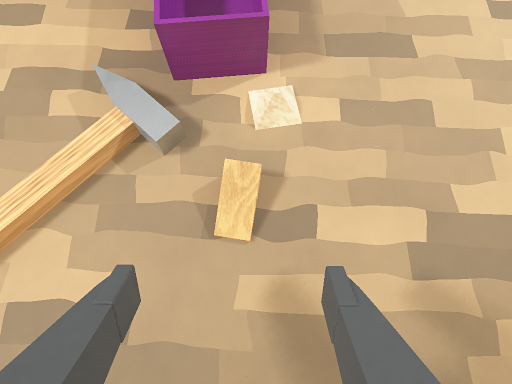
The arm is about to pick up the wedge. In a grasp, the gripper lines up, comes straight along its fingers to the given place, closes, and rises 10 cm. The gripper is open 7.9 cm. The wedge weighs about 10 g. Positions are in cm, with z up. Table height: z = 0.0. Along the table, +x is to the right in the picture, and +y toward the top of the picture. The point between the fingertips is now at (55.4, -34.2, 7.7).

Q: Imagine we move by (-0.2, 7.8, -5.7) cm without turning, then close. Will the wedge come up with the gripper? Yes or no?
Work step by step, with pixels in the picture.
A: Open fingertips: (178, 169) and (294, 169)
Their height above the table: 2.0 cm
Way in: clear.
The fingers overlap it by 0.6 cm from their tips.
Width at the pads: 2.5 cm
Once gripped, the pads press on it about 5° from head-on.
Weight: about 10 g
Center of mass: (239, 193)
The pads can hold that.
Answer: Yes

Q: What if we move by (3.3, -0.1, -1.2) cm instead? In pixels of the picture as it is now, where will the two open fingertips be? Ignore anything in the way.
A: (219, 287) and (389, 288)

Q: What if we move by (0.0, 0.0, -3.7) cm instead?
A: (162, 287) and (309, 288)

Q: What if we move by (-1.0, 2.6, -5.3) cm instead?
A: (157, 243) and (286, 244)

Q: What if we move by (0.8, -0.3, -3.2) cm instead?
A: (175, 292) and (326, 293)
